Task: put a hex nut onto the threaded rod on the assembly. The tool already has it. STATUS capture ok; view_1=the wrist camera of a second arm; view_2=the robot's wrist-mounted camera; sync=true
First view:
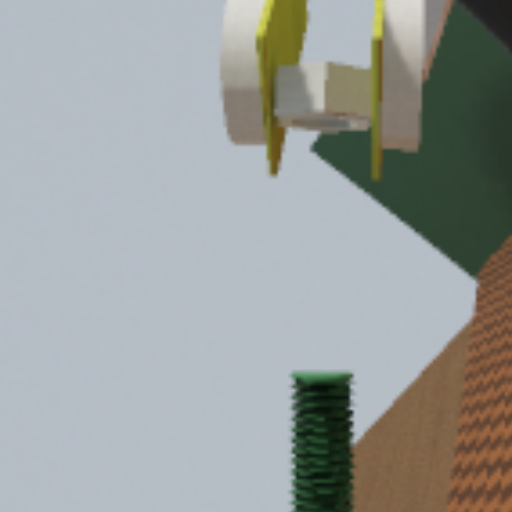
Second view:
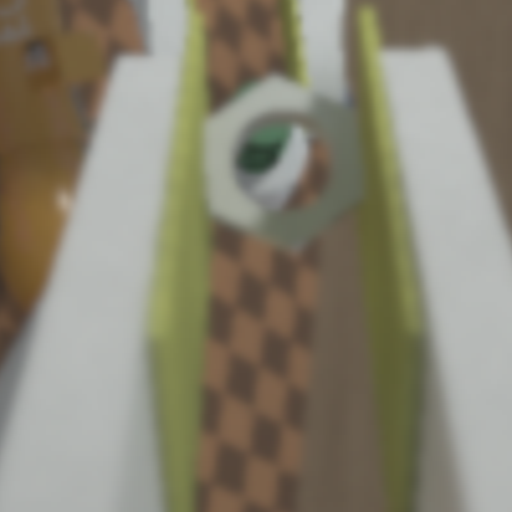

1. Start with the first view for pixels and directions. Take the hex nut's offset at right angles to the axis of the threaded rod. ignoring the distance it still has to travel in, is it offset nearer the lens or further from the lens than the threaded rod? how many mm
further from the lens, 8.2 mm

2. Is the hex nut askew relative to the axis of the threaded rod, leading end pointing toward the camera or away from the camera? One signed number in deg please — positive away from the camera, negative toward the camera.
2.5

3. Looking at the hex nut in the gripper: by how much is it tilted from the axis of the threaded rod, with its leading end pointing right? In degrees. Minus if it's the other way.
-2.6
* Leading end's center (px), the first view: (323, 123)
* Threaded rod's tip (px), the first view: (322, 373)
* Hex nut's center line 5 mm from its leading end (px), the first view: (325, 75)
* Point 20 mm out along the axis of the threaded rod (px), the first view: (321, 151)
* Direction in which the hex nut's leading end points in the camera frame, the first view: [-0.04, 0.99, 0.12]
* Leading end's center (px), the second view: (283, 172)
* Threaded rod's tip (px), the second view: (262, 112)
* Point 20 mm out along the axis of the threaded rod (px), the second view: (271, 66)
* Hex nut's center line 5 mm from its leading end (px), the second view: (283, 160)
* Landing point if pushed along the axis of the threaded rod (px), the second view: (269, 205)
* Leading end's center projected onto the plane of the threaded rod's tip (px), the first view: (324, 368)
